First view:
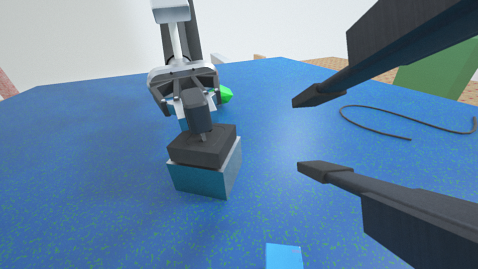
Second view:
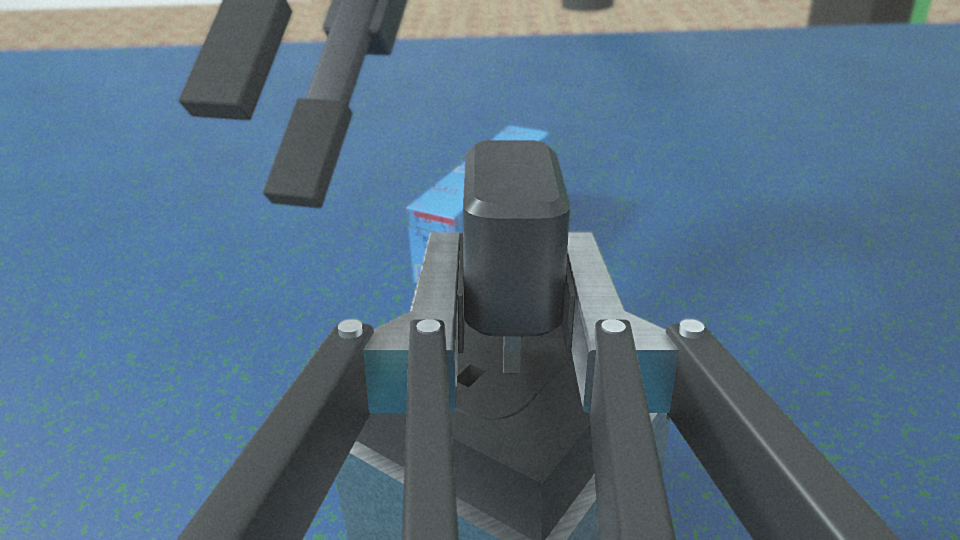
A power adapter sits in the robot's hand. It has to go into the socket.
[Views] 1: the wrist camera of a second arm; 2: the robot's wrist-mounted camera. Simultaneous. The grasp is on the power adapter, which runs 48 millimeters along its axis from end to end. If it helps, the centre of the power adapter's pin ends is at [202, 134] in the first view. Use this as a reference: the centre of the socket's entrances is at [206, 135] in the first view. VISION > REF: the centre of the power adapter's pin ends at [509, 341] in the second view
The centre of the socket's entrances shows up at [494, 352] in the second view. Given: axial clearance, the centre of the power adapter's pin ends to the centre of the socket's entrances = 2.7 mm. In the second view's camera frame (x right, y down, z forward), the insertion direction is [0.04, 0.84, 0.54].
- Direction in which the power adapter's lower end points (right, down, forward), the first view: [0.07, 0.80, 0.60]
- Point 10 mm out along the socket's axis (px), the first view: [204, 127]

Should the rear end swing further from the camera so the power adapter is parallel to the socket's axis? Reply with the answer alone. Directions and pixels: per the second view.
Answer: No

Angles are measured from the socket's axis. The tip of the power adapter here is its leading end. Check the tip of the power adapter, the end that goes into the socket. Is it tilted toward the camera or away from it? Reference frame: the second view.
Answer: Toward the camera

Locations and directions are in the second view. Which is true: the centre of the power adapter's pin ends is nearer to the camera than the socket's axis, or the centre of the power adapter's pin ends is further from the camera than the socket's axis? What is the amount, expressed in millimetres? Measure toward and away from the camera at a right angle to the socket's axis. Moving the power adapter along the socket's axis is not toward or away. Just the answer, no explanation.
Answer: 1 mm further
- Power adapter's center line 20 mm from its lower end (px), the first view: [198, 119]
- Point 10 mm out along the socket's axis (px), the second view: [493, 322]
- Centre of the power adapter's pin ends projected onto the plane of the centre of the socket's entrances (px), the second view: [509, 349]
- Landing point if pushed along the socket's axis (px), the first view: [202, 136]
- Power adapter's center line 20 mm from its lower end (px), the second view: [511, 275]

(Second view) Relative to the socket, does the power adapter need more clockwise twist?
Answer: Yes.

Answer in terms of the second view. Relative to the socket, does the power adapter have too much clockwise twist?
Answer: No.

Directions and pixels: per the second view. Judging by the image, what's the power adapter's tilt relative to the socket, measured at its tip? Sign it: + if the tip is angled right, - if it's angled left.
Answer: -2°

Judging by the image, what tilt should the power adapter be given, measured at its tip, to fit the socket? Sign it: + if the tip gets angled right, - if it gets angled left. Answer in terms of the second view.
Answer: 2°

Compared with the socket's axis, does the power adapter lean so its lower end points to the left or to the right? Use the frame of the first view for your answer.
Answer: Right

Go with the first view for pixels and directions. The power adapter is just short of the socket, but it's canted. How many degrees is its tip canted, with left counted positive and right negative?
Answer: -2°

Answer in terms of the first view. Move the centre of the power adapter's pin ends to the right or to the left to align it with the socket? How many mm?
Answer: 4 mm right

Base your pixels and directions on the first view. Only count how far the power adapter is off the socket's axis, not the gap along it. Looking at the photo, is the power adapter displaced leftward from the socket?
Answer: Yes

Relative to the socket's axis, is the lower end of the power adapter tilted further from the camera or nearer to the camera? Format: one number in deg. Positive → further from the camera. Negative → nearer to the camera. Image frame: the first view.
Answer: +4

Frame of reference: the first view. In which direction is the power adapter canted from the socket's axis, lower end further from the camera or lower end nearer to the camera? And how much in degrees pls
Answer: 4° further
